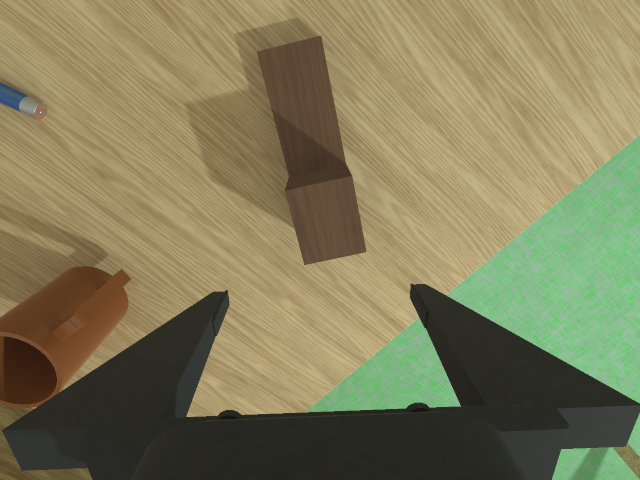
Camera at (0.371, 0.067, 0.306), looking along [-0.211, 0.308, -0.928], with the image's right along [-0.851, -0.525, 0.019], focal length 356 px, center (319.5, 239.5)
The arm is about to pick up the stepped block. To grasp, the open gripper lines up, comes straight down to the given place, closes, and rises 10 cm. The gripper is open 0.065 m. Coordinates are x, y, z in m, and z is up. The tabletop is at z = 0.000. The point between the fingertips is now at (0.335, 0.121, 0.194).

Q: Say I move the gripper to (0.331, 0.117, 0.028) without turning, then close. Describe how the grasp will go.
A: It's held firmly, and lifts cleanly.

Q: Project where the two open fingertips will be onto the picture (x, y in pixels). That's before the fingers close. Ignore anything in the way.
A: (281, 185) and (363, 182)

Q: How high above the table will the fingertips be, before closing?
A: 0.028 m
